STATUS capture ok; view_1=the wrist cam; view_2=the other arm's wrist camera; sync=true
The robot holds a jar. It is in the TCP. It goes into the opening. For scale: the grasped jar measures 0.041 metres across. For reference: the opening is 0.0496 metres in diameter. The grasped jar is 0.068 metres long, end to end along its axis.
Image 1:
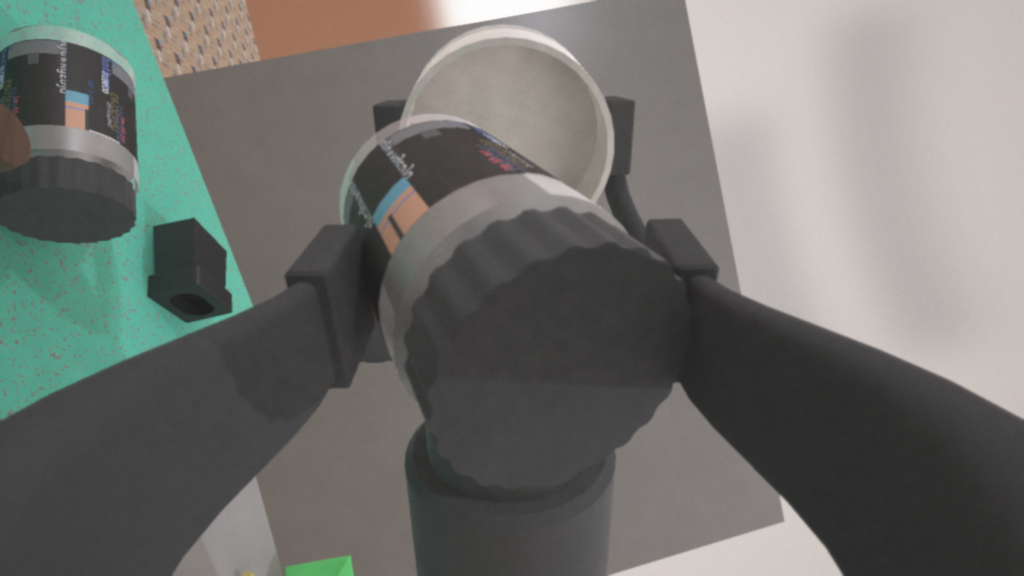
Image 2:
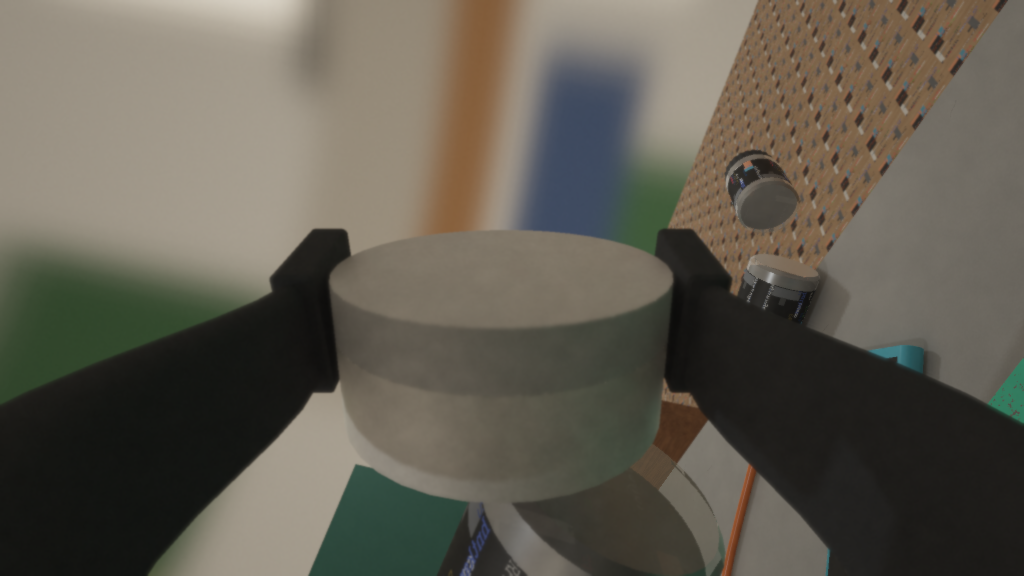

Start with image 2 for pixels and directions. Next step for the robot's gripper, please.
Tilt the jar's tail end 21 deg right, pivoting on its leading end. Shift the jar 19.1 mm left and 5.4 mm away from the camera. Then guide it straight in.
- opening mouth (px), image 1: (506, 155)
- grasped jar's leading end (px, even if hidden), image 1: (429, 202)
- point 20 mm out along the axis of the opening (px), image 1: (510, 185)
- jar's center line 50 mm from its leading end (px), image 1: (515, 308)
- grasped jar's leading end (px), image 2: (613, 477)
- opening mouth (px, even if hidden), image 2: (502, 397)
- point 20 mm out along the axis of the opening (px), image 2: (503, 493)
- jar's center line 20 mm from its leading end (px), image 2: (567, 563)
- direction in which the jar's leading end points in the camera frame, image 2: [0.35, -0.88, -0.32]
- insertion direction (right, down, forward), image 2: [0.00, -0.95, -0.31]
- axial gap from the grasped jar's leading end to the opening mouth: 10.9 mm
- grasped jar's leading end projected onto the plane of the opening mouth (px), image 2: (617, 420)
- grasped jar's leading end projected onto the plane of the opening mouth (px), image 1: (433, 185)
